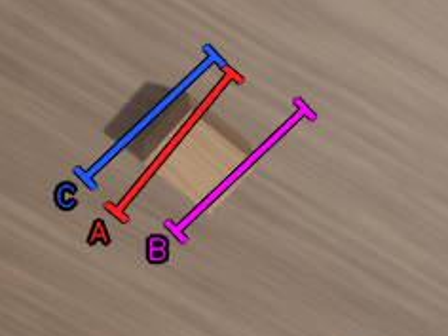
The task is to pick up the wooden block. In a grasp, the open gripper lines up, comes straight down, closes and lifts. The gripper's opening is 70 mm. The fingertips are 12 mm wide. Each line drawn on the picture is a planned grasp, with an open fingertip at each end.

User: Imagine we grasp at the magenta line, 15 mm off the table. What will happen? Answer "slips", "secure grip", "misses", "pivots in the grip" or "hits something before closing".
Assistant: secure grip
